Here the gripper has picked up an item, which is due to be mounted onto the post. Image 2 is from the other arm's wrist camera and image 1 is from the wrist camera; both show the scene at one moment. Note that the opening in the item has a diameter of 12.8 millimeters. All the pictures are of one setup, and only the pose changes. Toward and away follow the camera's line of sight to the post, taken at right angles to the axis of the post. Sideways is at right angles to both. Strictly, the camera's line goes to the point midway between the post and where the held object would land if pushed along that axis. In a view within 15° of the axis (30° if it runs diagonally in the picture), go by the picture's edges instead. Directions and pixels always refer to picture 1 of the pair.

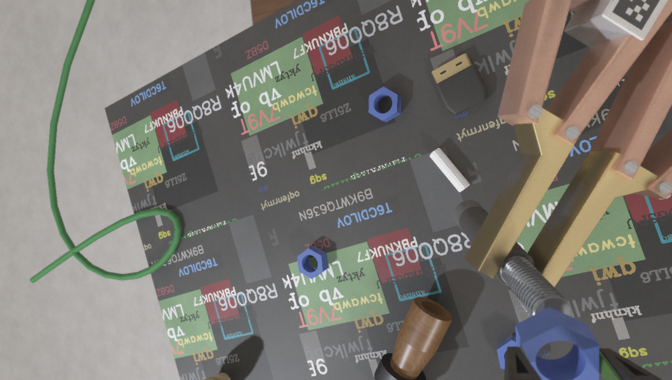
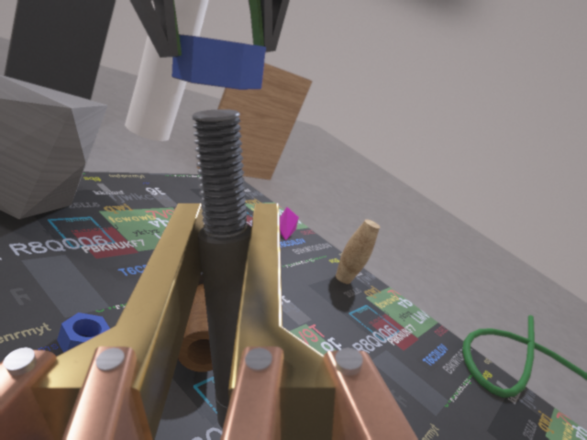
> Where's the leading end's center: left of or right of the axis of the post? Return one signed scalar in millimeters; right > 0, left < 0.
-5.4

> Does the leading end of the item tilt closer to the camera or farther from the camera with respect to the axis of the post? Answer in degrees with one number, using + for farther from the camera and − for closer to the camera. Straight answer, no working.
6.9

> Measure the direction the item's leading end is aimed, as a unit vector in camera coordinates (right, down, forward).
[0.19, -0.24, 0.95]

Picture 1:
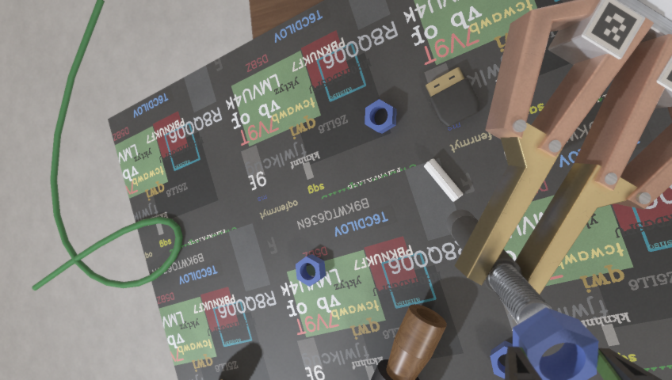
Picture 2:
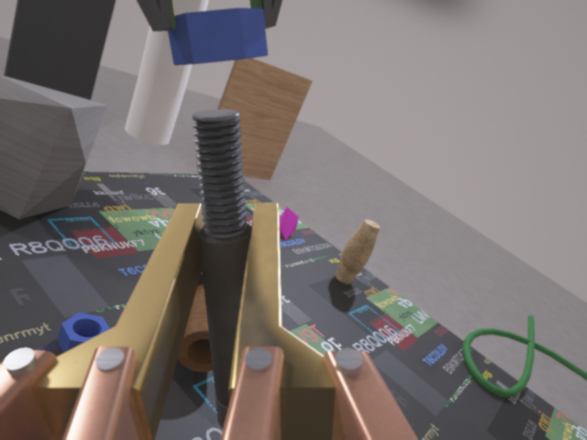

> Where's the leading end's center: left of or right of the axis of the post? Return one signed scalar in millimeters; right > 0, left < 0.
-1.7

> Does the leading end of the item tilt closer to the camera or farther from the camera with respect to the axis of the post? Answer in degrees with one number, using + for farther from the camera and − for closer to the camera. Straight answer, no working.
-4.8

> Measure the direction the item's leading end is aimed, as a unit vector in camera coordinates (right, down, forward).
[-0.02, -0.31, 0.95]

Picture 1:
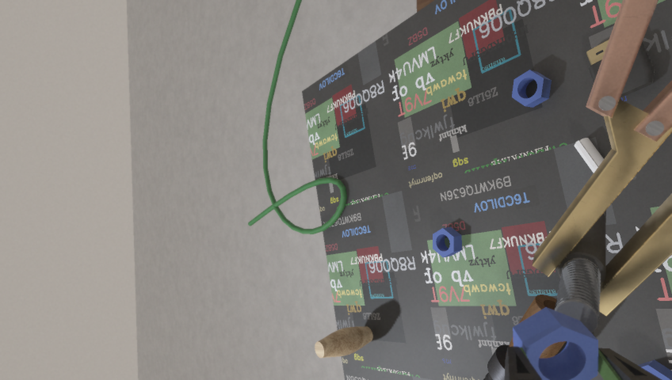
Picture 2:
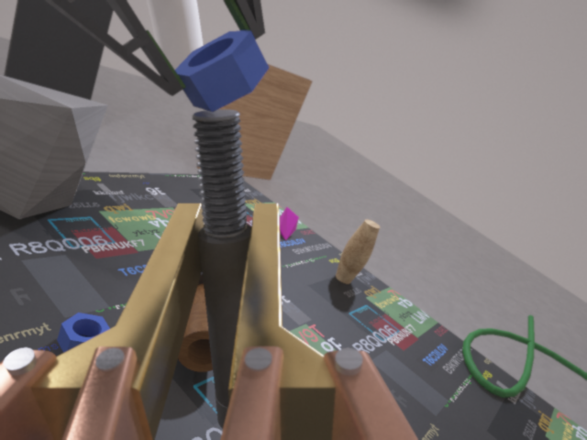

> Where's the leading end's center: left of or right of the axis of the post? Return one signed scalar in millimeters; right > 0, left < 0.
-6.8

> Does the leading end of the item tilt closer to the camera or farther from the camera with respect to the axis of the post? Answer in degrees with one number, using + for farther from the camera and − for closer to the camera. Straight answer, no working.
3.3

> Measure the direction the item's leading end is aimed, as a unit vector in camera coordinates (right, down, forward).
[0.03, -0.26, 0.97]

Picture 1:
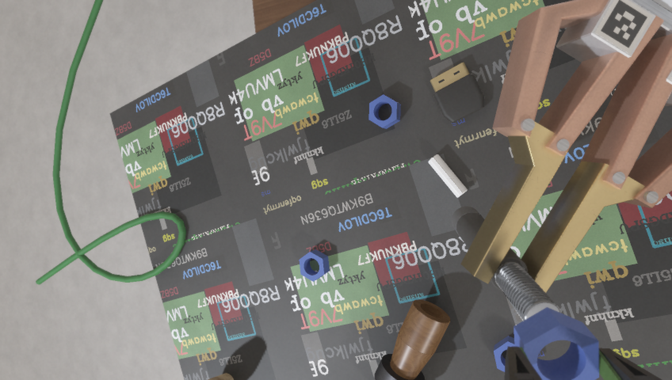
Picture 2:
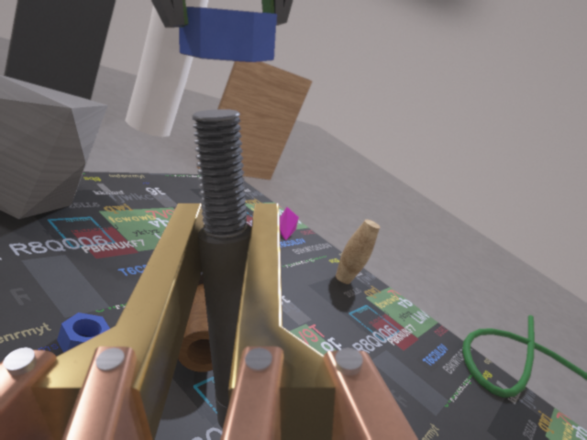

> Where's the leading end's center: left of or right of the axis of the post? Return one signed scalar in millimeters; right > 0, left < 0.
-3.1

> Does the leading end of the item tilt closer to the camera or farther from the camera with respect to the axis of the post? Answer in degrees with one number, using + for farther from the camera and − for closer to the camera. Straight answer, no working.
5.1

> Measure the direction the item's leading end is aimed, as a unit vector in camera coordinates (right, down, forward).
[0.11, -0.21, 0.97]
